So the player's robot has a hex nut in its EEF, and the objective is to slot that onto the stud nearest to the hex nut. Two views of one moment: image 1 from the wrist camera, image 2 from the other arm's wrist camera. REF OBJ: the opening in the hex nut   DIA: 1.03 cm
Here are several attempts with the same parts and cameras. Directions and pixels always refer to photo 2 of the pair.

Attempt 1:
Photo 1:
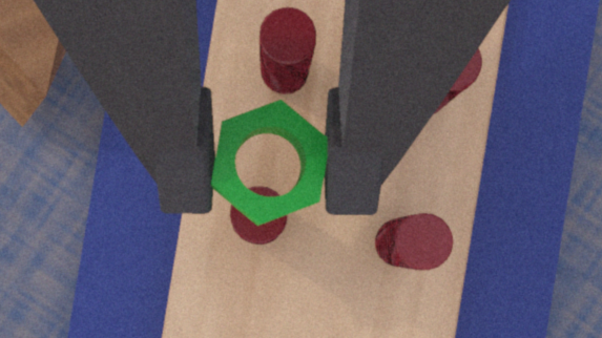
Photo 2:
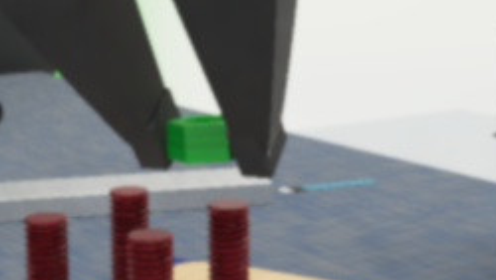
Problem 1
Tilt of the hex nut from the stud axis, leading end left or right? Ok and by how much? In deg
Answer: right, 3.3°
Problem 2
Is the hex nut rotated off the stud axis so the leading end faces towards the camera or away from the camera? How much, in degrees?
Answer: towards, 1.5°

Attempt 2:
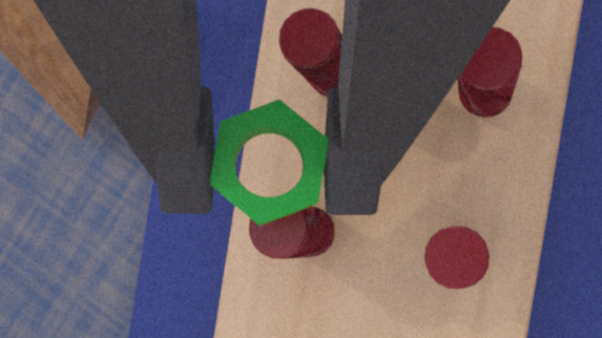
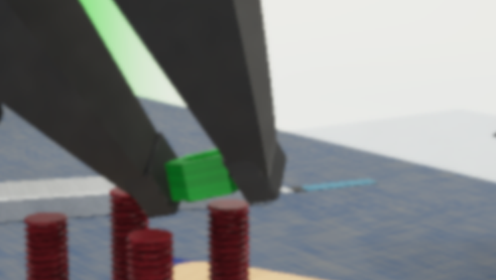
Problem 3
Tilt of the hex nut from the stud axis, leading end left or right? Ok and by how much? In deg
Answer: right, 11.6°
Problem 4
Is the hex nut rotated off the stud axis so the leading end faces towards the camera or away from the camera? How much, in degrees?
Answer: towards, 4.8°
